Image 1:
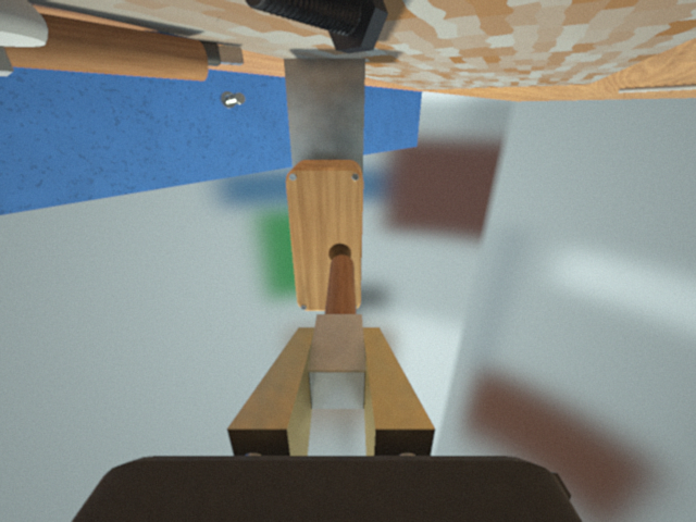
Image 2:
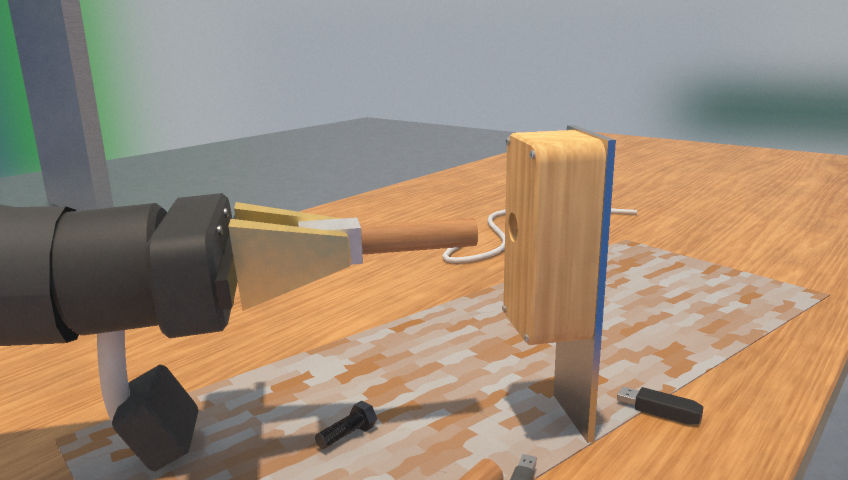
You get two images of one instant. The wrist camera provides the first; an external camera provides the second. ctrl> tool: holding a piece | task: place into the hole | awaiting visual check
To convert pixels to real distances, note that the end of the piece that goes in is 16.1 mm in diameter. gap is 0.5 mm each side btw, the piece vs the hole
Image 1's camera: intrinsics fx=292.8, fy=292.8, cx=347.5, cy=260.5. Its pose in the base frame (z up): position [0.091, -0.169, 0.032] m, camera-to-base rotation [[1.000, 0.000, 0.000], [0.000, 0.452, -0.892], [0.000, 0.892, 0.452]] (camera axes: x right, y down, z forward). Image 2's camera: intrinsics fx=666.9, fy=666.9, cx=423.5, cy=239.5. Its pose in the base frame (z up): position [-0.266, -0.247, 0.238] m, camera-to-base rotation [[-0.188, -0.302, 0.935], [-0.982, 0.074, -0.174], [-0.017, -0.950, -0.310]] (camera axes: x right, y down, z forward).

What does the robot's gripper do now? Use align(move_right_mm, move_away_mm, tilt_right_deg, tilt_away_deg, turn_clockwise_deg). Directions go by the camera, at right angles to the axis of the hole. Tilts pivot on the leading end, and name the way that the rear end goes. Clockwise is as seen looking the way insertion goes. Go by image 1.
align(-1.9, 1.9, 0, 0, 0)
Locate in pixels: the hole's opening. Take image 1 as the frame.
(340, 253)
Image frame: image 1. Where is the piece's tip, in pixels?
(342, 265)
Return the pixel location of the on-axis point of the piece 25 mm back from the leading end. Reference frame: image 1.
(341, 285)
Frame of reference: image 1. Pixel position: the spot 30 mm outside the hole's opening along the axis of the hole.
(338, 273)
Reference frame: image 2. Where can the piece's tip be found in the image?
(474, 232)
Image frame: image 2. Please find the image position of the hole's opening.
(513, 227)
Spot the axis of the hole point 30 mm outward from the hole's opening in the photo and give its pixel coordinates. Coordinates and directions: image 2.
(462, 231)
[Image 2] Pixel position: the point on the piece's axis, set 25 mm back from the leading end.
(431, 235)
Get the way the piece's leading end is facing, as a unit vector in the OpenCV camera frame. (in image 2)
[0.98, -0.07, 0.17]
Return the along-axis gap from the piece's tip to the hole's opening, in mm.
22.3 mm
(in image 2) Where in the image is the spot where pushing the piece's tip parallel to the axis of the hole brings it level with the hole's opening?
(511, 229)
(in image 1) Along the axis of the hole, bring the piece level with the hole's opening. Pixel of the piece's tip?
(342, 251)
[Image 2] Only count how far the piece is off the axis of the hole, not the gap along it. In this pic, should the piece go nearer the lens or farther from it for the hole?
Nearer
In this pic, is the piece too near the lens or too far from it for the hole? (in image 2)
Too far
